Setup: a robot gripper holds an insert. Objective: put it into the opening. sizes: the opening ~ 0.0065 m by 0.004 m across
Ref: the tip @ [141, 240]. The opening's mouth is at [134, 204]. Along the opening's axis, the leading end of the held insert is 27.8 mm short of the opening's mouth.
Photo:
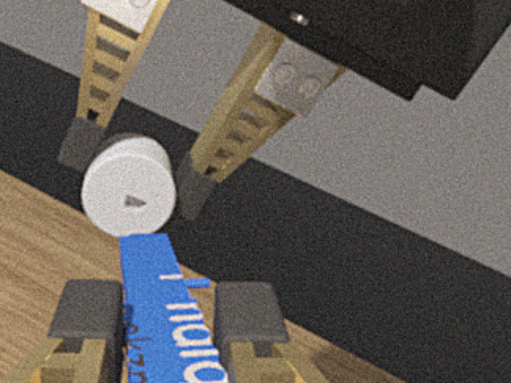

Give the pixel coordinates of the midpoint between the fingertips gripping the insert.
[168, 323]
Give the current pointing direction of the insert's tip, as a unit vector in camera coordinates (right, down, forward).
[-0.12, -0.24, 0.96]
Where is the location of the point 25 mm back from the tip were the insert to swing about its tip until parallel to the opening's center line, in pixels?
[143, 299]
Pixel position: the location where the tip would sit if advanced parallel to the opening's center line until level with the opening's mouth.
[139, 193]
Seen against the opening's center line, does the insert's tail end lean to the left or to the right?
Right
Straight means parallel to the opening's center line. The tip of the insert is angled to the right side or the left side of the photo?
It is angled to the left side.
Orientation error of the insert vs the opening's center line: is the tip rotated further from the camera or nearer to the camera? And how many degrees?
8° further
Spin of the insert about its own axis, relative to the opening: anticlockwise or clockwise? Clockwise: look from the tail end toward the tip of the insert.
Anticlockwise
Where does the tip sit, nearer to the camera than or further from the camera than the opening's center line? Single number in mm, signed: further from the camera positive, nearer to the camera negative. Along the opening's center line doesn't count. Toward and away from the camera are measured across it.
-3.3
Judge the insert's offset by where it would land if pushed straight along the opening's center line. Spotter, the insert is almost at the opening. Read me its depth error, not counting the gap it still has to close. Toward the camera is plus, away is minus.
+3.3 mm
